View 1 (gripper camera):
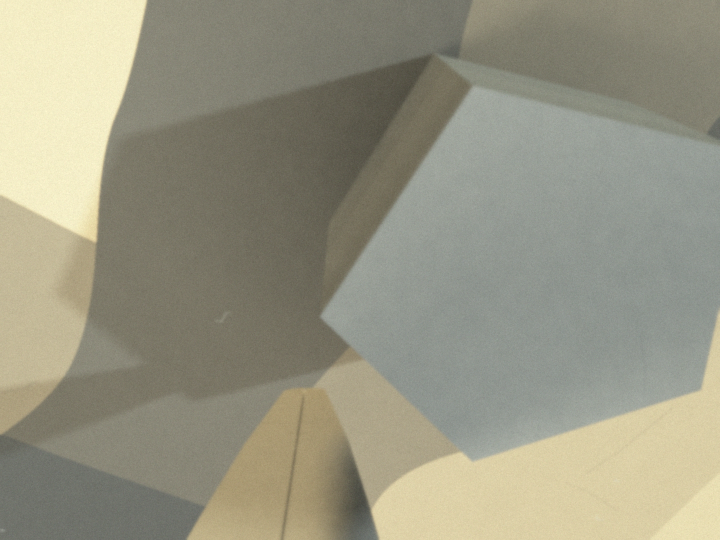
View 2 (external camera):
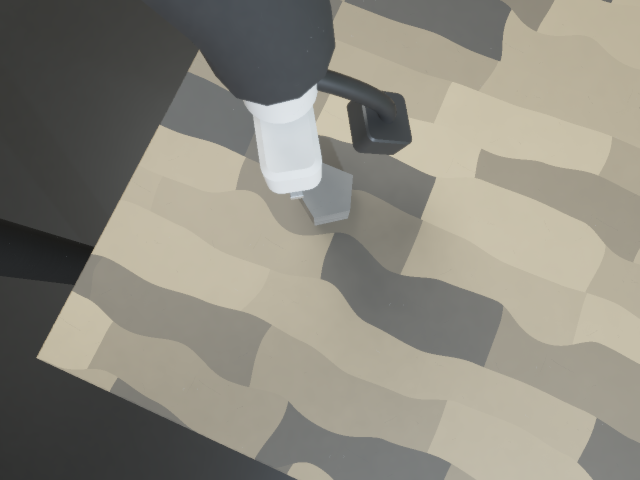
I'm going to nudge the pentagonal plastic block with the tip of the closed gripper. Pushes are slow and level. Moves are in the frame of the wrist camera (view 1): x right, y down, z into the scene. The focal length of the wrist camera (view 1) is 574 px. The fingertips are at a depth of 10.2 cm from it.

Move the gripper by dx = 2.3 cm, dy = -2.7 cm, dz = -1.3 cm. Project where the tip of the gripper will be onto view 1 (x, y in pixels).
[450, 245]

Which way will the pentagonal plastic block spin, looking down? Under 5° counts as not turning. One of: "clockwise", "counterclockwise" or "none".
clockwise
